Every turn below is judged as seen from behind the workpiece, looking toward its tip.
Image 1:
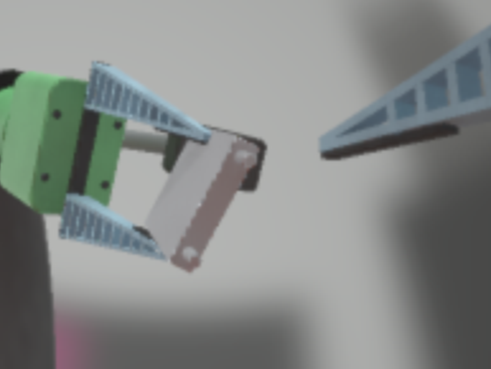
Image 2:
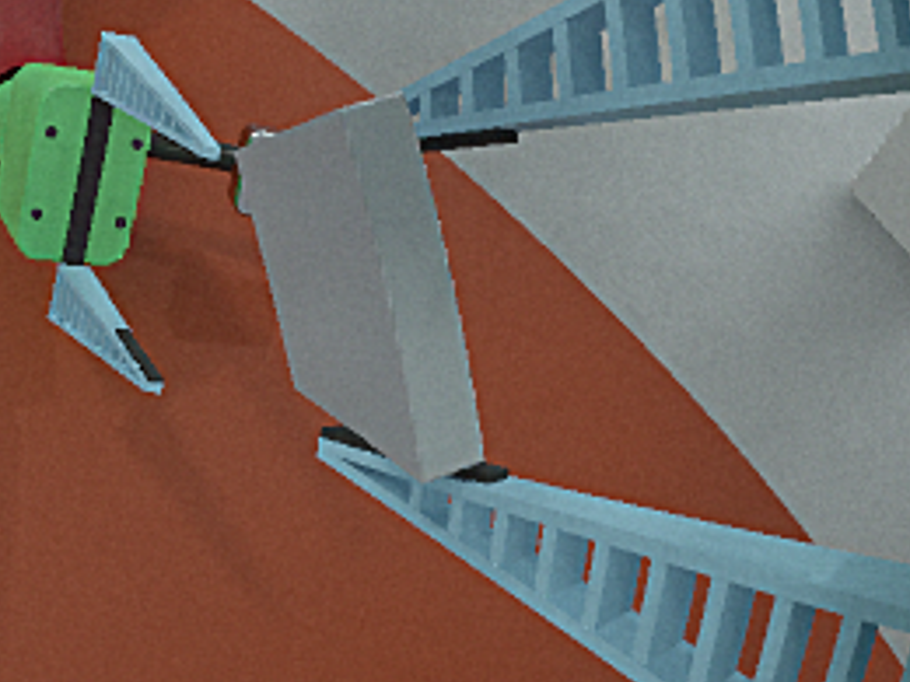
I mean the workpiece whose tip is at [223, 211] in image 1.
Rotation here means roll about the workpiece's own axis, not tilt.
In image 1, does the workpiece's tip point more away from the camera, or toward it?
Toward
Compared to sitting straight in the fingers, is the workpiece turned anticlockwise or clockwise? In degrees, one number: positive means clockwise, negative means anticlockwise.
-16
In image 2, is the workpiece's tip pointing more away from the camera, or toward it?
Away
